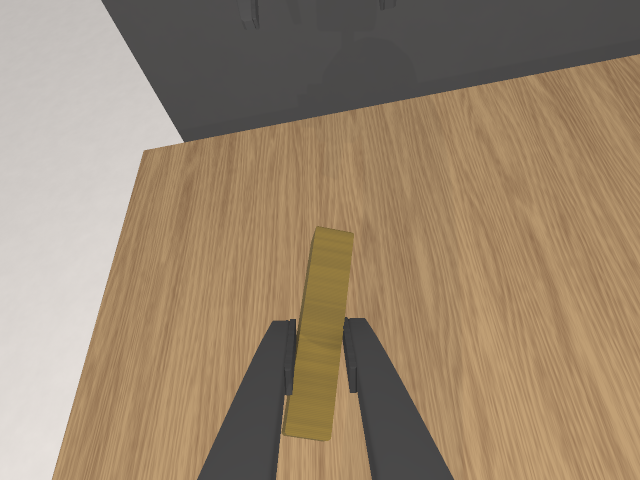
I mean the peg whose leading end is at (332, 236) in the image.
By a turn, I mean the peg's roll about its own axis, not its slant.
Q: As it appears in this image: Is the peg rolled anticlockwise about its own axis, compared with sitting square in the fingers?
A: no

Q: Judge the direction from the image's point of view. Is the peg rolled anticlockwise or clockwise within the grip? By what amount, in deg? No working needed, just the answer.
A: clockwise, 8.9°

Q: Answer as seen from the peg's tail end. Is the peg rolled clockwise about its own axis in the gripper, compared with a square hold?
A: yes

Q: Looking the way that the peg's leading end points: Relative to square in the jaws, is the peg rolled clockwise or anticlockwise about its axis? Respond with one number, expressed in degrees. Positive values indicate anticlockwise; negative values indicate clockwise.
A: -8.9
